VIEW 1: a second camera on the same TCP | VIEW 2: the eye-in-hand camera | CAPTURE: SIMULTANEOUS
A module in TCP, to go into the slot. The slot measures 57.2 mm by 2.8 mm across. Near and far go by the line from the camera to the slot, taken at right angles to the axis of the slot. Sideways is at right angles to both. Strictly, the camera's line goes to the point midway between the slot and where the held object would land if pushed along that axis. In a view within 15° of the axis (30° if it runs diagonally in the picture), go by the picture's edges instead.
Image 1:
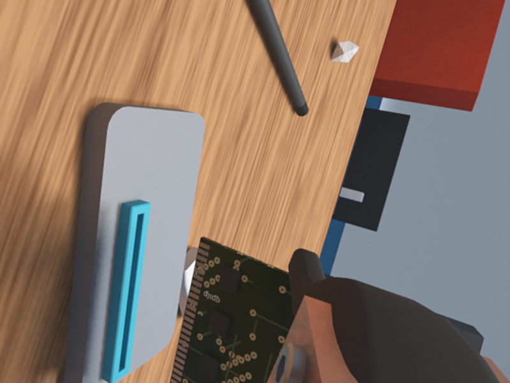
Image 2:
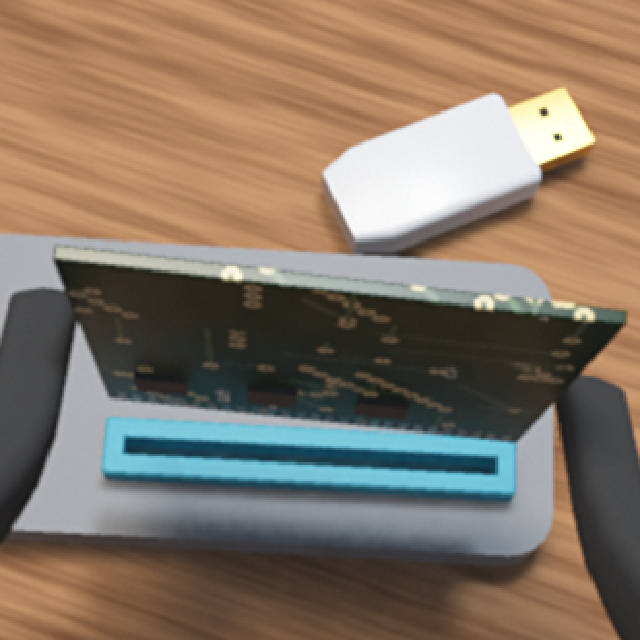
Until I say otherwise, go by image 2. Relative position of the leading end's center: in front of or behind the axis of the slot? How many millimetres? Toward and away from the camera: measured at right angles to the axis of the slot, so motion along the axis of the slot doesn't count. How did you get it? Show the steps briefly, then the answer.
Image 2: leading end at [314, 415], slot at [311, 455]
Image 1: leading end at [183, 321], slot at [131, 296]
Let g be the gap along the axis, d the offset away from image 2's camera, and s the offset to the right in image 2
s ≈ 0.0 mm
In image 2 it looks 5.5 mm out along the axis: 0.26 g + 0.96 d = 5.5
In image 1 it looks 17.8 mm out along the axis: 0.83 g + 0.47 d + 0.31 s = 17.8
Solving: g = 21.5 mm, d = -0.1 mm
=> In front, 0.1 mm
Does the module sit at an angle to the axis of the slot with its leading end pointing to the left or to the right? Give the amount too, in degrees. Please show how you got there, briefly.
Leading end at [314, 415]
50 mm back along its center line: [340, 296]
If it were straight, that would be at [328, 269]
The difference has a component of 14.5 px to the right
At about 10.02 px/mm, that's 14.5 / 10.02 = 1.4 mm
Its tail end leans asin(1.4 / 50) = 2° that way, so its leading end points to the left
=> Left, 2 degrees
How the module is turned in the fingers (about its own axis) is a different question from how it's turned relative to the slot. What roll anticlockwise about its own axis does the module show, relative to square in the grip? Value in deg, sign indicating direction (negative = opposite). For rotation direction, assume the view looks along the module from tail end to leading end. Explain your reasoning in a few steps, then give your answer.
Across its leading end, its midline runs from [116, 393] to [511, 437]
Square in the fingers, that would run from [116, 392] to [510, 438]
So it's rolled about 0°
=> 0
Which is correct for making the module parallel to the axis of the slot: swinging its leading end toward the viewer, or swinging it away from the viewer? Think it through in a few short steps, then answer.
Leading end at [314, 415]
50 mm back along its center line: [340, 296]
If it were straight, that would be at [328, 269]
The difference has a component of 25.6 px toward the viewer
At about 9.26 px/mm, that's 25.6 / 9.26 = 2.8 mm
Its tail end leans asin(2.8 / 50) = 3° that way, so its leading end points away from the viewer
=> Toward
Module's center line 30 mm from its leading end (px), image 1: [267, 368]
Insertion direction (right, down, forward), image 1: [-0.88, -0.25, 0.40]
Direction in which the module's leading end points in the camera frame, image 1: [-0.85, -0.28, 0.44]
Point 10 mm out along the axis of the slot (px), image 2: [312, 437]
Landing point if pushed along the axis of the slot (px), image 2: [311, 457]
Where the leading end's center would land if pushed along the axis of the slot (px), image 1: [130, 296]
